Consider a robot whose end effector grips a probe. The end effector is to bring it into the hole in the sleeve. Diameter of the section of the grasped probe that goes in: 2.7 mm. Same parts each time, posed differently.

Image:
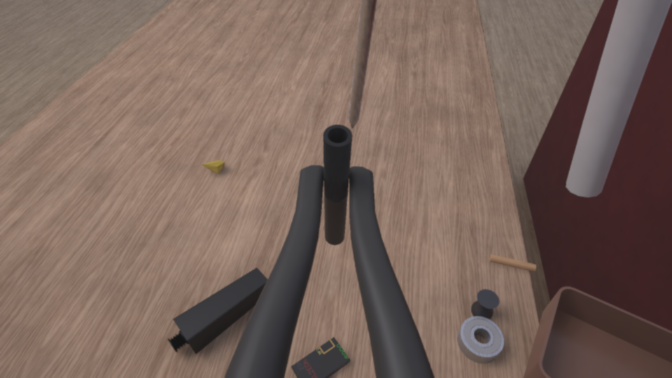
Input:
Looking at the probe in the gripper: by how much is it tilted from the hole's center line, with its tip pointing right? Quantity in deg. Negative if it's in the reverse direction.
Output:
-2

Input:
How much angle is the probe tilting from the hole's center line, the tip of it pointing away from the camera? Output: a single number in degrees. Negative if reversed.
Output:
2

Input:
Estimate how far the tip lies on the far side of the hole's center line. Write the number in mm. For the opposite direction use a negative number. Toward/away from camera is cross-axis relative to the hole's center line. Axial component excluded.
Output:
-4.7

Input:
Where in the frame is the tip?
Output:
(352, 128)

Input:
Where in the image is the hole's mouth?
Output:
(337, 135)

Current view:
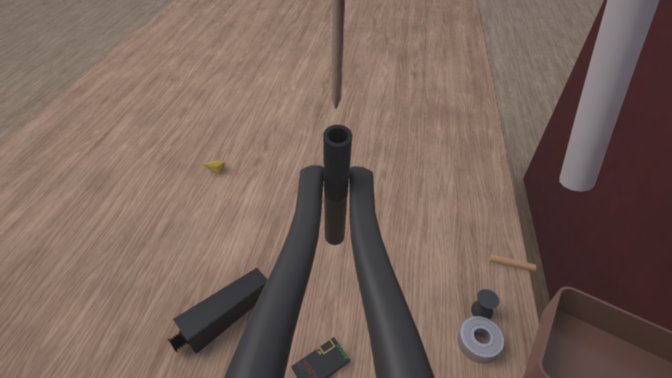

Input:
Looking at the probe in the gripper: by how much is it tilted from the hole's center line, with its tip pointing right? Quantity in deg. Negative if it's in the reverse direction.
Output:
0

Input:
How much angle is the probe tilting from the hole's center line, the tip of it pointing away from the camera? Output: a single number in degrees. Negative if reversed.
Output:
0

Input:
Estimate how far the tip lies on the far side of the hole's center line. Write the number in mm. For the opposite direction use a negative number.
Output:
2.0

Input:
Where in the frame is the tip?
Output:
(336, 108)

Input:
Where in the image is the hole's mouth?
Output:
(337, 135)

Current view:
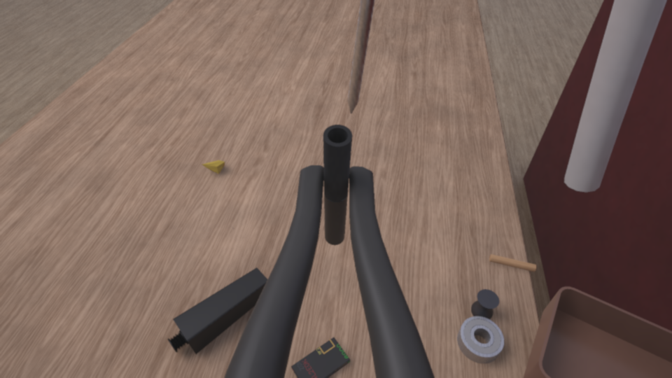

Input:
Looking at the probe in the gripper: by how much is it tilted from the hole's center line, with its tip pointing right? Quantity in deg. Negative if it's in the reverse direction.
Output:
-4

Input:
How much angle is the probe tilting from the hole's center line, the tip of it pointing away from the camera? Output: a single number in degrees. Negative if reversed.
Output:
-4

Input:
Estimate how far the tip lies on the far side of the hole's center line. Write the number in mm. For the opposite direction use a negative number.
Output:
-1.6

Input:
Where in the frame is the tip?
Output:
(351, 113)

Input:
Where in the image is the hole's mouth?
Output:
(337, 135)
